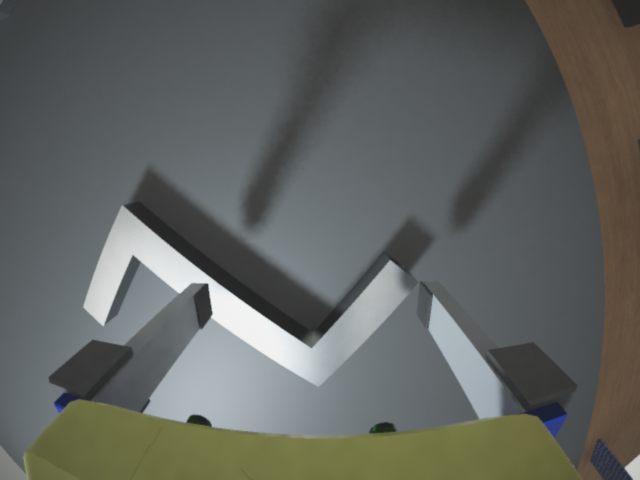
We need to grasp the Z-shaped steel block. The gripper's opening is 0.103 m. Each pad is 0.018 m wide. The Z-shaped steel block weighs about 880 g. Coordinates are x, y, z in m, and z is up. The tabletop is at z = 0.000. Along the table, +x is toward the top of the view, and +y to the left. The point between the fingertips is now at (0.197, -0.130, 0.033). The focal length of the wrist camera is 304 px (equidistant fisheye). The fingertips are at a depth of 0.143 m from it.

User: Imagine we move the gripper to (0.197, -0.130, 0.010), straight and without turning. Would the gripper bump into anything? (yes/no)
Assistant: yes

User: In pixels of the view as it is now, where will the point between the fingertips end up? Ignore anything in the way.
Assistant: (314, 283)

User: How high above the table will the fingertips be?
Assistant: 0.010 m
